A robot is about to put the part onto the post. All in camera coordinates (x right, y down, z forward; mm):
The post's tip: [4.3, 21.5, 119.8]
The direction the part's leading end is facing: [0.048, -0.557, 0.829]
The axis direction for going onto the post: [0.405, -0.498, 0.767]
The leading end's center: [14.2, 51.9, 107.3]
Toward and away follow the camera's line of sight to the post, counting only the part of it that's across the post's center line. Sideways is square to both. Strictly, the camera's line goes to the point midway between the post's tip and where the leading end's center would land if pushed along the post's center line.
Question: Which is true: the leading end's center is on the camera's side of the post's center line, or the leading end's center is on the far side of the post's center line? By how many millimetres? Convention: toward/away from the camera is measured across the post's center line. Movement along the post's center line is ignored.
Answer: 13.6 mm to the far side
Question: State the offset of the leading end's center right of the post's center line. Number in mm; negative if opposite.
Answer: +23.8
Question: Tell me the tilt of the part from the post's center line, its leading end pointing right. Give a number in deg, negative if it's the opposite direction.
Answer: -20.8
